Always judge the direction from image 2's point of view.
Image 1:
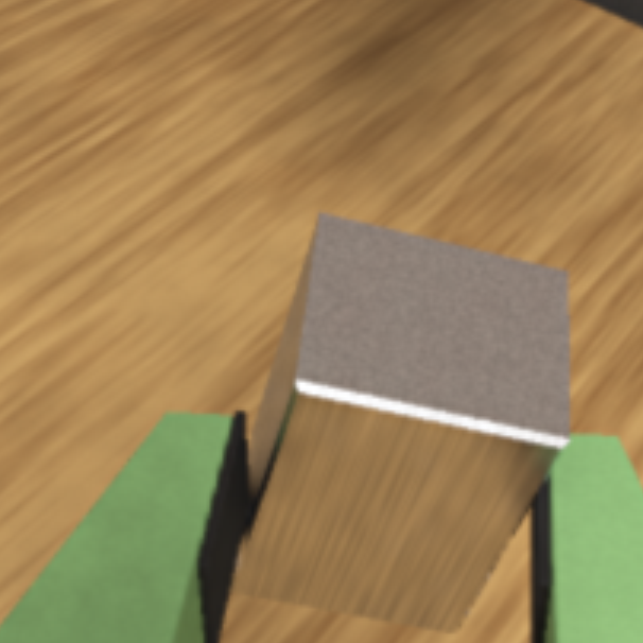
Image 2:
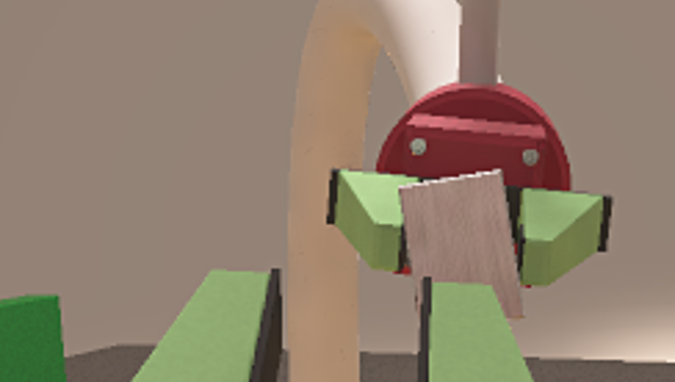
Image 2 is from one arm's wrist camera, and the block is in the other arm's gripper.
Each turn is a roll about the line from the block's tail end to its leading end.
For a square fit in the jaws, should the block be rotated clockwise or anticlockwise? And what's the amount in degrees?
clockwise, 15 degrees
